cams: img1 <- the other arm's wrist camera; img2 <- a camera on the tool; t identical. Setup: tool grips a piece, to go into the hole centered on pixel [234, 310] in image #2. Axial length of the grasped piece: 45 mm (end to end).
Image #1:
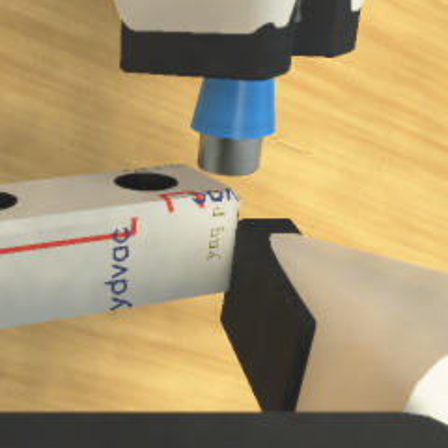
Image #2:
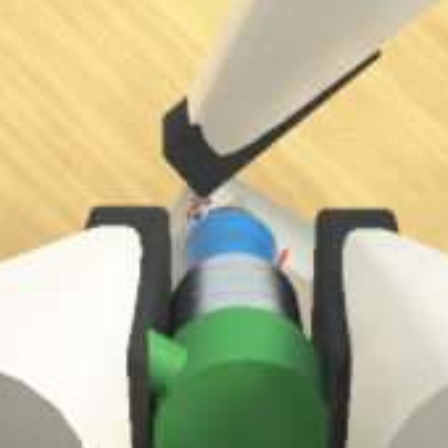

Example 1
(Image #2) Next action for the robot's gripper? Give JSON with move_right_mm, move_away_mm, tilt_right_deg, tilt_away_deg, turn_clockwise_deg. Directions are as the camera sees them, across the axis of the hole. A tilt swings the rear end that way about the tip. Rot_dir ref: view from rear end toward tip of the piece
{"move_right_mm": 0.7, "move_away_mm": 12.9, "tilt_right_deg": -2, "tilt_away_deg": 2, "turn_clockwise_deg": 0}
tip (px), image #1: (227, 166)
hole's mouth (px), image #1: (145, 181)
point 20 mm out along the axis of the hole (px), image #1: (153, 49)
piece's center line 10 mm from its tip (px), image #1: (235, 98)
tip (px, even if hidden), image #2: (228, 236)
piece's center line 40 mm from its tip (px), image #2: (241, 407)
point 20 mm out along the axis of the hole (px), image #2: (234, 392)
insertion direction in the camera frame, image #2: [-0.03, -0.49, 0.87]
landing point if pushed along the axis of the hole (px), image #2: (228, 222)
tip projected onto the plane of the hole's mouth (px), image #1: (224, 194)
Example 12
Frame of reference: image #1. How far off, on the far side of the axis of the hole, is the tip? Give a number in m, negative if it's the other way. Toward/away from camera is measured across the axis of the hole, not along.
-0.0050
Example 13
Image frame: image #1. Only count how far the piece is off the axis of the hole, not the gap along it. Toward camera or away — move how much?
5.0 mm away from the camera.
